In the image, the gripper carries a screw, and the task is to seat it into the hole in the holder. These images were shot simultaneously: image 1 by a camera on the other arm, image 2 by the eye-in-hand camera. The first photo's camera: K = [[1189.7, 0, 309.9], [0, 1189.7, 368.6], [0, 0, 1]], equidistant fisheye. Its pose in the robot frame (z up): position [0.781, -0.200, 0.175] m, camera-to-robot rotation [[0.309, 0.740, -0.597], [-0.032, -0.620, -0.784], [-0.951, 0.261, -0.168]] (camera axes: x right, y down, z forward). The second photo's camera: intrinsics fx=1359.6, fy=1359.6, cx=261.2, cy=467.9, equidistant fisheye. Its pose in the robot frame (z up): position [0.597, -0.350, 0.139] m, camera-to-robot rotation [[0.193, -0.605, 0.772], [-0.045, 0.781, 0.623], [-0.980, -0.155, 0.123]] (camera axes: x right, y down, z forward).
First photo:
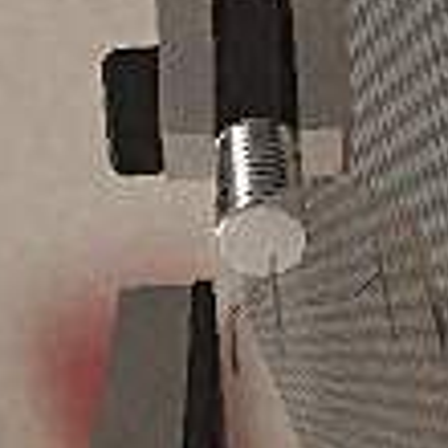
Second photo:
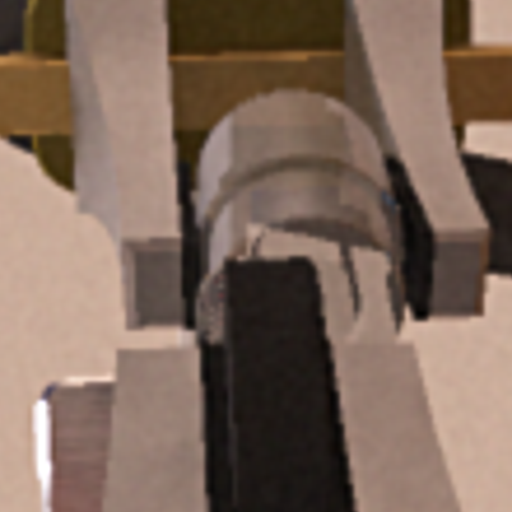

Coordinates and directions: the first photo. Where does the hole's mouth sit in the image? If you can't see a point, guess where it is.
(324, 257)

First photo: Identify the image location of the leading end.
(262, 243)

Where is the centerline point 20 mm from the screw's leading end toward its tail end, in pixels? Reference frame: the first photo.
(257, 132)

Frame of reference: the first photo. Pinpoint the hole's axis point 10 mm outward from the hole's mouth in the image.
(314, 193)

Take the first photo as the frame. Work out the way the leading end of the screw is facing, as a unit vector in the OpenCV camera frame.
[0.06, 0.72, -0.69]

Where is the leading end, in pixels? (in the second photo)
(251, 303)

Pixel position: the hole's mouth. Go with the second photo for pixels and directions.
(307, 309)

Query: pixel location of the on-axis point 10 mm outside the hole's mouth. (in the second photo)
(313, 359)

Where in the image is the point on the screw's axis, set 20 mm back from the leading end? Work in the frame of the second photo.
(265, 421)

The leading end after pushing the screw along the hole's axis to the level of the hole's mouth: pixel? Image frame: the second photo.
(249, 263)

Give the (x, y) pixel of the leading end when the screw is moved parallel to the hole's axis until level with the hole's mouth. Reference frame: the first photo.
(267, 298)

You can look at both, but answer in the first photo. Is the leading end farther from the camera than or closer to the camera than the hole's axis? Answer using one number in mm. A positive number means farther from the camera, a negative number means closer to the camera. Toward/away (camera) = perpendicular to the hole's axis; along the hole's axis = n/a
4

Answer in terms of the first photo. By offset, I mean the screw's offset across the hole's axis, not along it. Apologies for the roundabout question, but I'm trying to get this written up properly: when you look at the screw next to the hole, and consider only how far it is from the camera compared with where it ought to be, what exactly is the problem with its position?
It's too far from the camera

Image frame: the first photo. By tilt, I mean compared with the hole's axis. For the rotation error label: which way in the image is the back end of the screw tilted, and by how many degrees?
Right, 2°

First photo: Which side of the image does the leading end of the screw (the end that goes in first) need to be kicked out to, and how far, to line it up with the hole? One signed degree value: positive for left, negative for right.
-2°

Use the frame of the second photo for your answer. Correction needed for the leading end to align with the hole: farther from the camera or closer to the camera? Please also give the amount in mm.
5 mm farther

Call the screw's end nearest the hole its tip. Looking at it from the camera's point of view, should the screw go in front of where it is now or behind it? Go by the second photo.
behind
